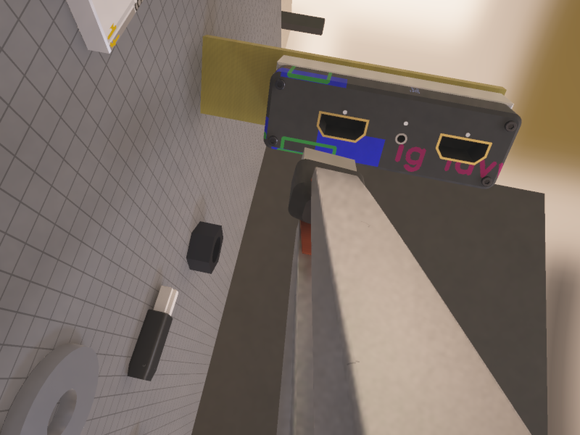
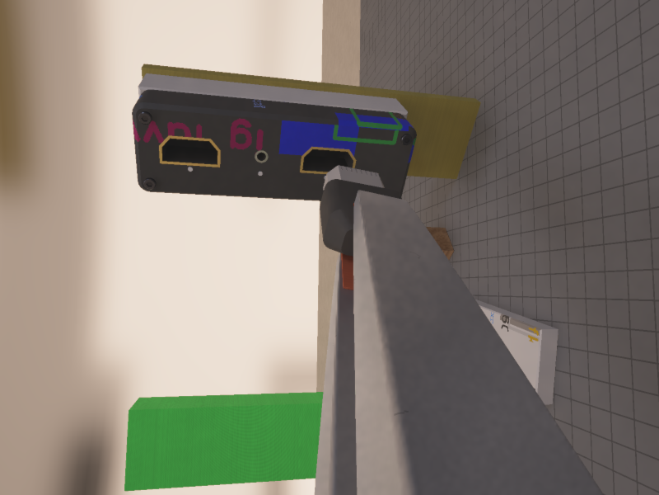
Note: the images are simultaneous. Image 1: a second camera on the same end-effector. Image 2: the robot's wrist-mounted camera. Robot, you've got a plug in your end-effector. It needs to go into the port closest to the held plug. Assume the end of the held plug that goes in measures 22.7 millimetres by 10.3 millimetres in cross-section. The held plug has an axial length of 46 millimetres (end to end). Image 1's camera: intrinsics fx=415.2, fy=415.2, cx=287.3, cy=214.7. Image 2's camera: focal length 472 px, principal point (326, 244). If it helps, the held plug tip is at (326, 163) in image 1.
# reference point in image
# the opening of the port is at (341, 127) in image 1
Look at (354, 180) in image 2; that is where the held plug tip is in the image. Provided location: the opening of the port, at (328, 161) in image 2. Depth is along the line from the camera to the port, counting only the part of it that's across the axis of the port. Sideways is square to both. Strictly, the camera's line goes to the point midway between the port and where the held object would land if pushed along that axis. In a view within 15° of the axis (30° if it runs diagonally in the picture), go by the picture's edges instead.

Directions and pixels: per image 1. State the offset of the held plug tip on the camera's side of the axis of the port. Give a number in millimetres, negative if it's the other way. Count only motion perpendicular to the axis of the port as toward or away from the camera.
-6.5
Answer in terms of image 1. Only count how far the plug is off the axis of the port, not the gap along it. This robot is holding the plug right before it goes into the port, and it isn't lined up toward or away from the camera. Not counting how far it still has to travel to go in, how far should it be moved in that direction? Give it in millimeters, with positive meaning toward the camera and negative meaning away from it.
+6.5 mm
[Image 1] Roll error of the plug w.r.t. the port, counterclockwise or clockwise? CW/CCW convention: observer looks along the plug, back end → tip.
Clockwise
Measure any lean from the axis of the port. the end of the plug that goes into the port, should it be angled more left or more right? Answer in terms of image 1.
right
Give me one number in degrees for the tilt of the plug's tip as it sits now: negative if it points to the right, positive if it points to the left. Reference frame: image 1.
+5°
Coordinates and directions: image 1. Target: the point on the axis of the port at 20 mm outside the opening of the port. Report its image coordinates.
(339, 141)
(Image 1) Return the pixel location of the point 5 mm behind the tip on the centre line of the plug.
(326, 168)
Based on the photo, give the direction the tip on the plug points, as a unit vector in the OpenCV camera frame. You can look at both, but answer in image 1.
[0.06, -0.51, 0.86]
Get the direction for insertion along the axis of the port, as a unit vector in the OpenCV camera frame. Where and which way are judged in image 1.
[0.15, -0.49, 0.86]
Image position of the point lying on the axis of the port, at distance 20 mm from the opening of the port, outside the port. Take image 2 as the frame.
(336, 180)
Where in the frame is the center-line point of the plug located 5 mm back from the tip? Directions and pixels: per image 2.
(356, 186)
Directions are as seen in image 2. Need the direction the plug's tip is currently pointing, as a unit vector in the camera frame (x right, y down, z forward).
[-0.06, -0.55, 0.83]
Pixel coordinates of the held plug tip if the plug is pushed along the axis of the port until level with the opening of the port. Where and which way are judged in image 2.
(339, 147)
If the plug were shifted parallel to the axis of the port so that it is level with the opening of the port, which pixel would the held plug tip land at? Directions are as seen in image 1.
(331, 138)
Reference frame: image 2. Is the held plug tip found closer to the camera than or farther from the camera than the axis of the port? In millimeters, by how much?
Closer, 3.9 mm
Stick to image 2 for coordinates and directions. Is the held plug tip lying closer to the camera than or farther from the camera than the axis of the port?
Closer
